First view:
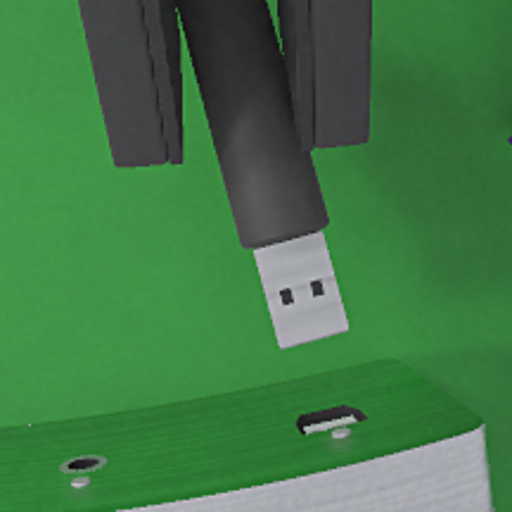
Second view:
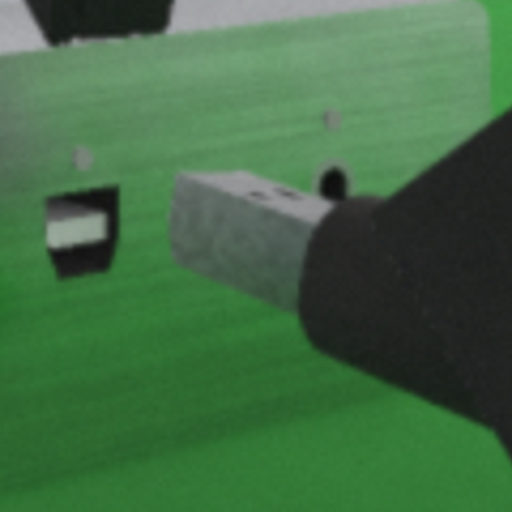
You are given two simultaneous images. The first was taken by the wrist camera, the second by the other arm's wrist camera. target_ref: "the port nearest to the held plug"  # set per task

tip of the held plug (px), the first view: (313, 336)
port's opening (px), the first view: (328, 418)
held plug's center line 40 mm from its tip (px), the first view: (223, 11)
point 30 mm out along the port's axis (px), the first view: (289, 181)
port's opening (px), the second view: (83, 233)
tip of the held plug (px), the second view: (201, 215)
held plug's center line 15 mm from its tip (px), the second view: (384, 287)
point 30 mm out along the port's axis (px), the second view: (406, 342)
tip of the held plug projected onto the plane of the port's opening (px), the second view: (90, 183)
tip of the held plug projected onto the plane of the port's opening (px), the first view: (328, 430)
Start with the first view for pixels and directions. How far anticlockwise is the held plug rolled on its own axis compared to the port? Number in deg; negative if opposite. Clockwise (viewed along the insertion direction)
-8
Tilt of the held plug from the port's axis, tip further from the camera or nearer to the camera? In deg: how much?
nearer, 6°
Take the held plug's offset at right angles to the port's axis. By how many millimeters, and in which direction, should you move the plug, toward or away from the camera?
4 mm away from the camera
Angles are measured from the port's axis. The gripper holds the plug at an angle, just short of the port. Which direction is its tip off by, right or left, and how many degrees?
Right, 6 degrees
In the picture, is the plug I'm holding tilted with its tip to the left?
No
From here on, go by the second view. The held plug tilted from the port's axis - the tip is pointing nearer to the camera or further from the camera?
nearer
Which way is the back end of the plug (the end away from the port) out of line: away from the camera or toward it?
Away from the camera
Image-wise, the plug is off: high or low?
High
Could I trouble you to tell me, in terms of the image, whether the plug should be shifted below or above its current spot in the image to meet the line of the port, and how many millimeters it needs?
Below, 4 mm
